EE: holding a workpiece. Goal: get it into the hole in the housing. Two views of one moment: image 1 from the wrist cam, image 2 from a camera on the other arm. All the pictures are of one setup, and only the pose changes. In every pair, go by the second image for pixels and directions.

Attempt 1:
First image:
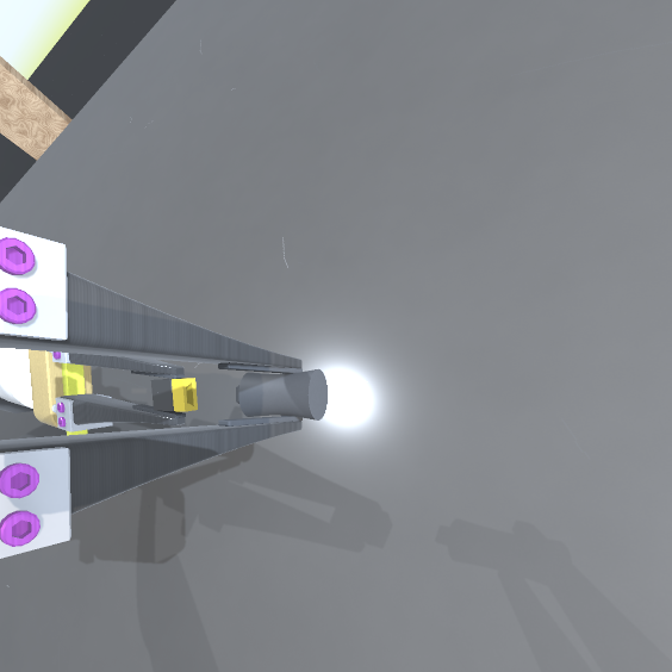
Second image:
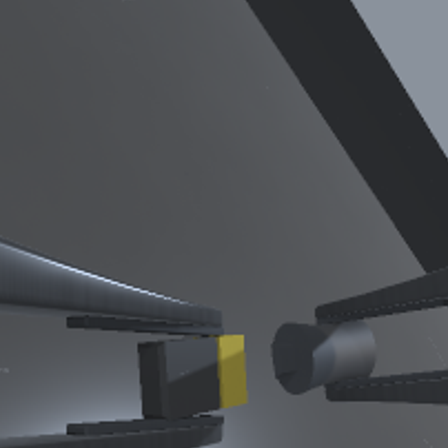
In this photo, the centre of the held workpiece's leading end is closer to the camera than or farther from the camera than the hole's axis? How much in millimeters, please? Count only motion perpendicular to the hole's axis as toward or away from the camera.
4.9 mm farther
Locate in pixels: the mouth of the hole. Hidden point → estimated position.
(232, 369)

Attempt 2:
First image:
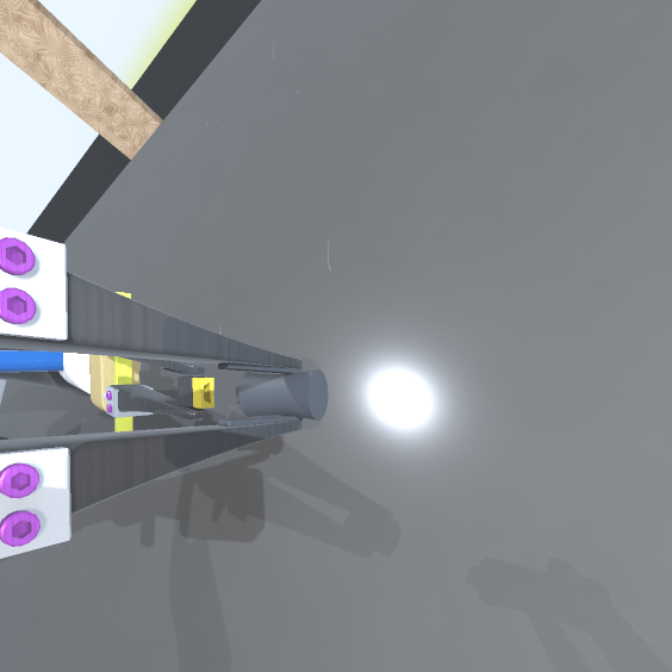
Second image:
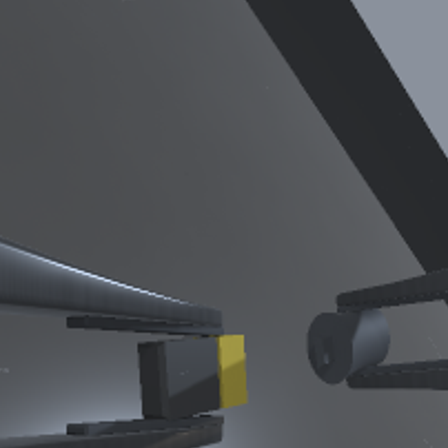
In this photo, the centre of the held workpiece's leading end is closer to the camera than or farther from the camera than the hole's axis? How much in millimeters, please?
3.3 mm closer
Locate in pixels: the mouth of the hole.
(232, 369)

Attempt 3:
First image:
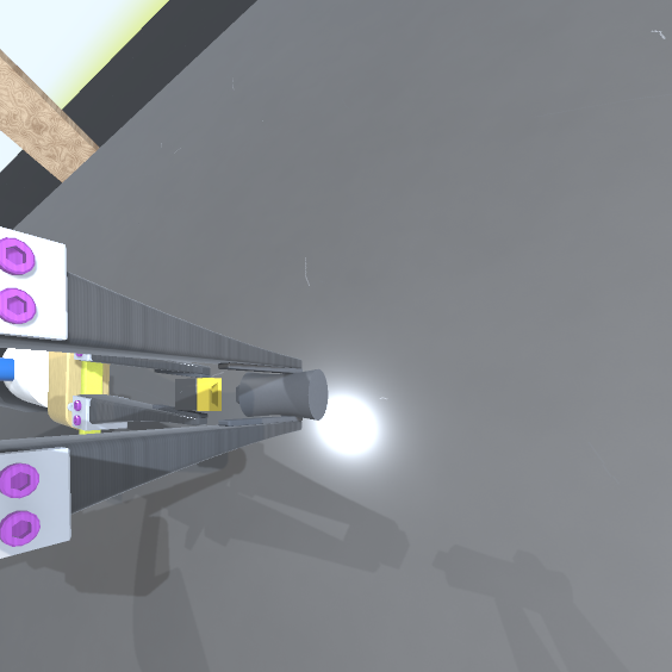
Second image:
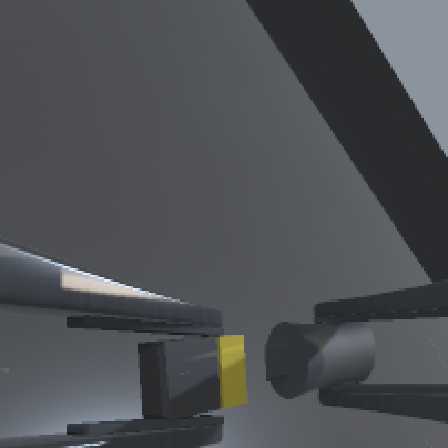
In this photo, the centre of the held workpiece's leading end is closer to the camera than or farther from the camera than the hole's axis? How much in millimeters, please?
0.0 mm
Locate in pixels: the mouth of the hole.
(232, 369)

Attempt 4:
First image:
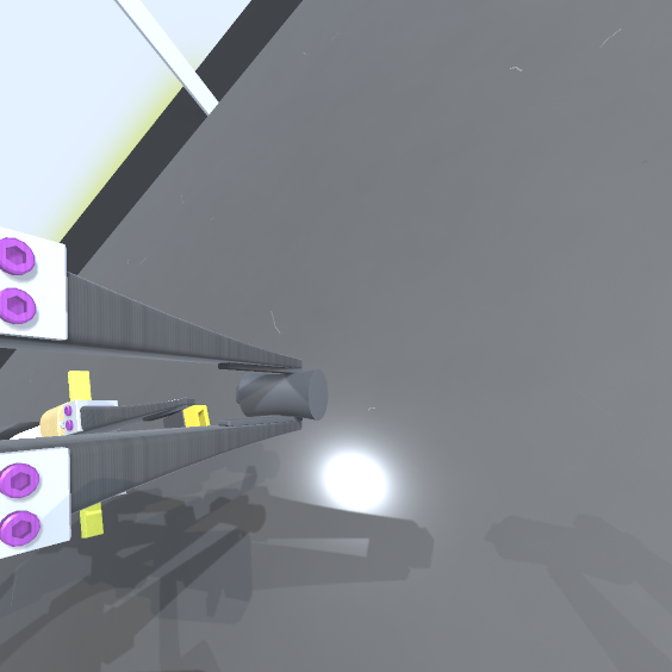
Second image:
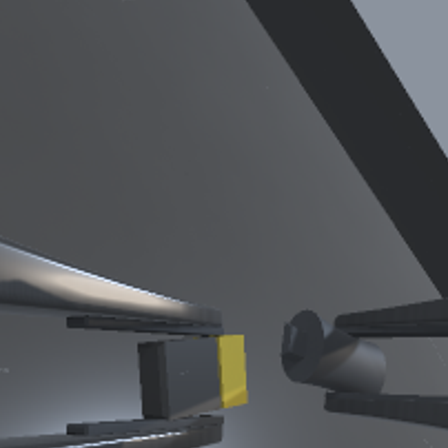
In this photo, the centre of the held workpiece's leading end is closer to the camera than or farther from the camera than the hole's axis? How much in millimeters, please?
0.6 mm farther
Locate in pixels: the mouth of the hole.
(232, 369)

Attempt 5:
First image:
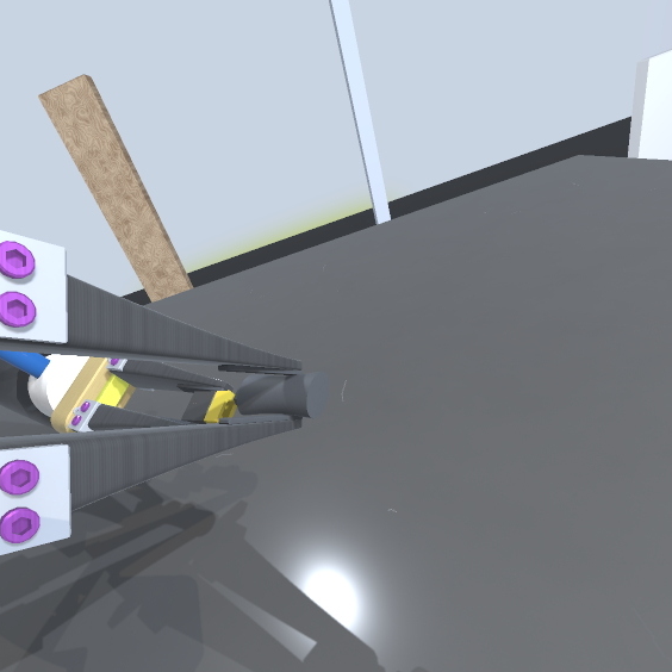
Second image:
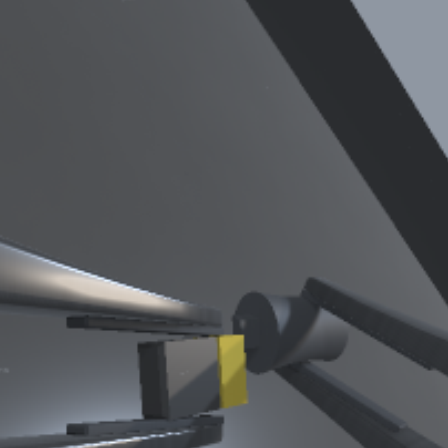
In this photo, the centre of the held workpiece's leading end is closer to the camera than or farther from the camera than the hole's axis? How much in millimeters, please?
0.9 mm closer
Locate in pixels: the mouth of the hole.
(232, 369)
